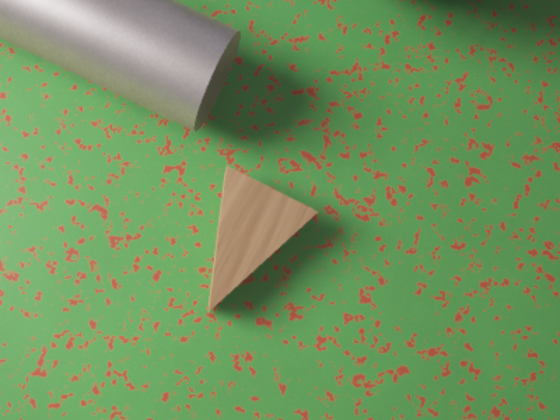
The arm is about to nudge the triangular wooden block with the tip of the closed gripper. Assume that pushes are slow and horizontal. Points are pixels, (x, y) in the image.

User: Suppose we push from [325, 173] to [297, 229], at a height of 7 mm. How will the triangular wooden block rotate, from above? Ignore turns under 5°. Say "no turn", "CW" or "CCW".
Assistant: CW
